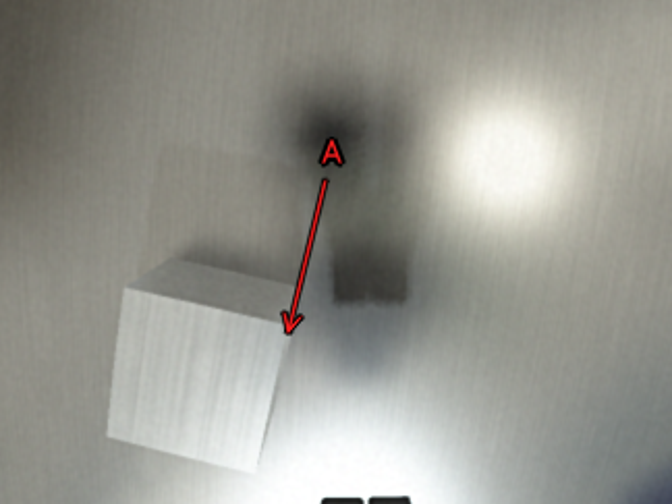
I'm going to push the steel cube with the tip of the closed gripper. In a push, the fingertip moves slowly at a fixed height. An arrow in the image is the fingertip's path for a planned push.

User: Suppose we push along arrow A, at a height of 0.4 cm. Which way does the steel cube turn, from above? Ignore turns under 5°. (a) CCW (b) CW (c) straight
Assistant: b
